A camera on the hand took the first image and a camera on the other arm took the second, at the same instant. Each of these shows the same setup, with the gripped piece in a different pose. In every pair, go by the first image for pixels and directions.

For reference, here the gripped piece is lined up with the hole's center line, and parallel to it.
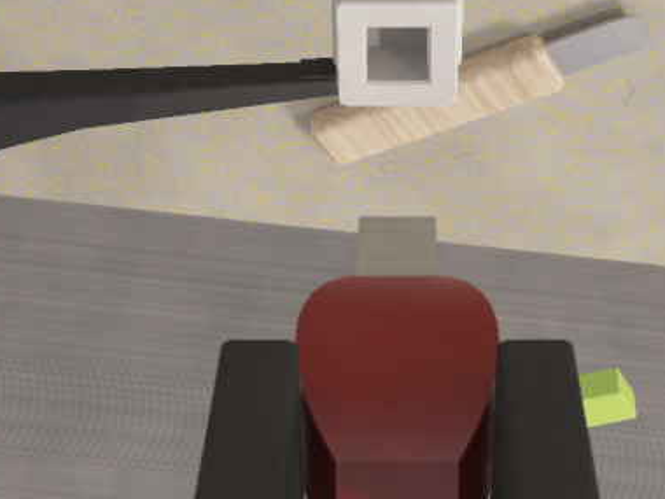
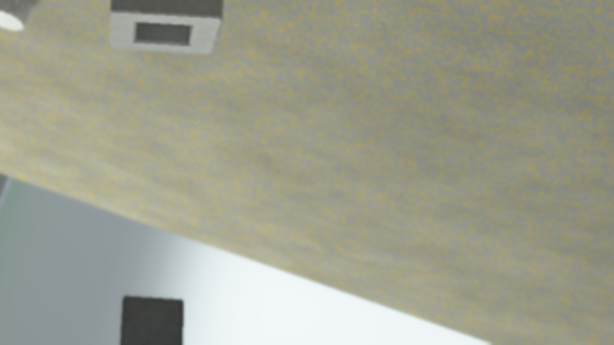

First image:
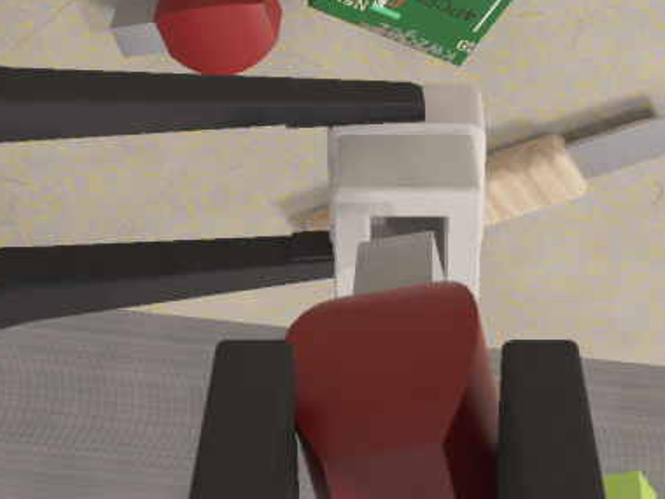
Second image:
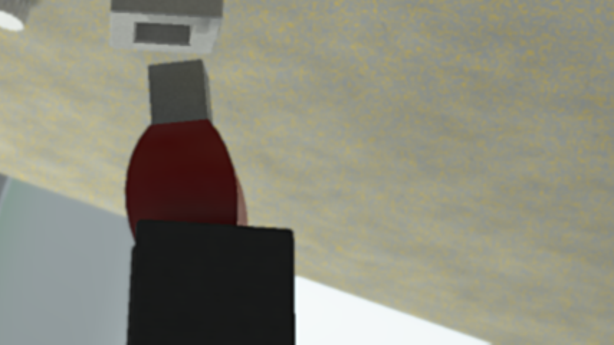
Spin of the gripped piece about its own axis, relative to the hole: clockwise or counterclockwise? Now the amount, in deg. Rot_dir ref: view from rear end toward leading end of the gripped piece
12 degrees counterclockwise

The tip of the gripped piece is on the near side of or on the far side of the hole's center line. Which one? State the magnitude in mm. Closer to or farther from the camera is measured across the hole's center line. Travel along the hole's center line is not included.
3.2 mm to the near side

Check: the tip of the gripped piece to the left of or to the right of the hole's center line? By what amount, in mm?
0.5 mm left

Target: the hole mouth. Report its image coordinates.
[406, 249]

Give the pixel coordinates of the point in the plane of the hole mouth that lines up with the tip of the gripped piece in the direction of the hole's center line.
[403, 231]

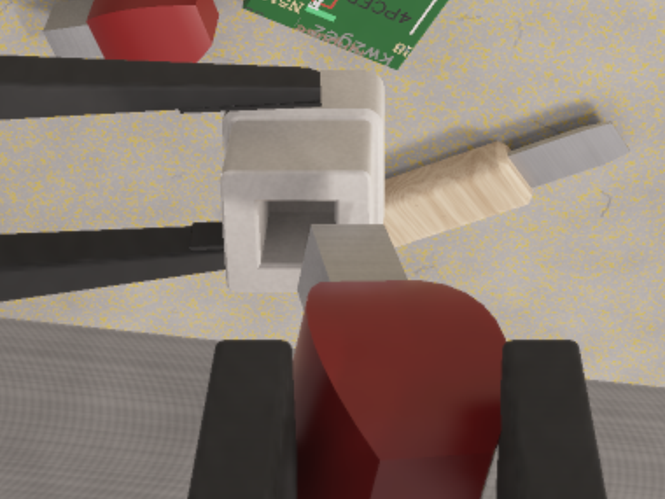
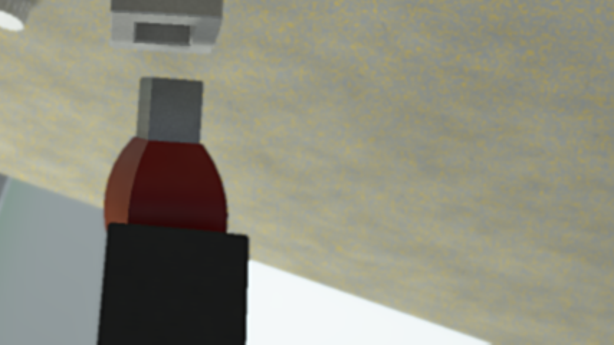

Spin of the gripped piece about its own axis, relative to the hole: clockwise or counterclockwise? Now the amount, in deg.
12 degrees clockwise

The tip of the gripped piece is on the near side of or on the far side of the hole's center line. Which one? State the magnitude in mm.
2.8 mm to the near side

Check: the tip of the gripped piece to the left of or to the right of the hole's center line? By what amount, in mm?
6.2 mm right

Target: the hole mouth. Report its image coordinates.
[297, 234]

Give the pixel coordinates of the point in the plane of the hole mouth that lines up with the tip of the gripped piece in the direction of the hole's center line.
[342, 222]

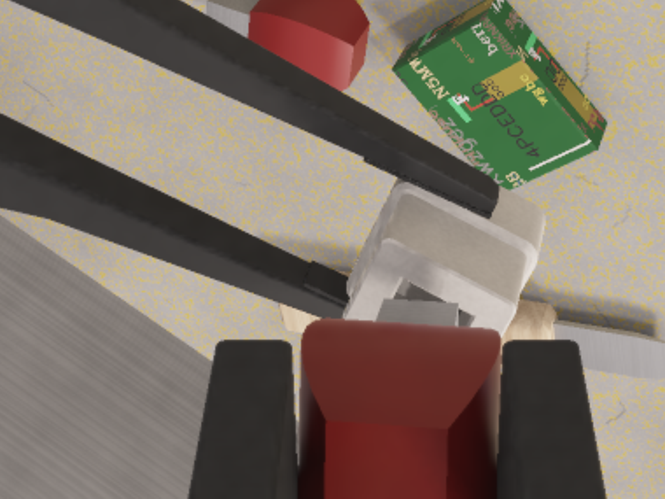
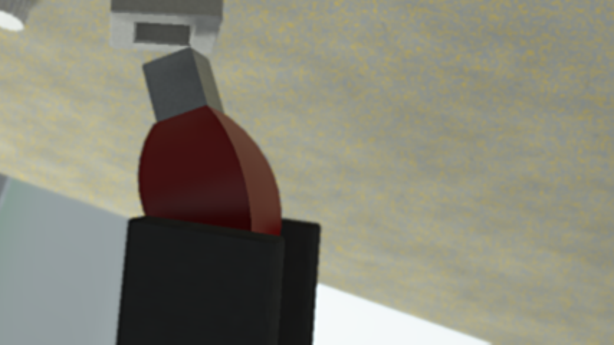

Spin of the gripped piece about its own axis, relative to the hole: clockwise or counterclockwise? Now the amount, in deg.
25 degrees counterclockwise

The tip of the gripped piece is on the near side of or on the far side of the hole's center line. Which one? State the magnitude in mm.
2.5 mm to the near side

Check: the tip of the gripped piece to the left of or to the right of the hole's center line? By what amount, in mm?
0.3 mm right

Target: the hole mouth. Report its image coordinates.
[421, 327]

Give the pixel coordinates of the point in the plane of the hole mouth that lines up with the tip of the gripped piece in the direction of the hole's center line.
[428, 314]
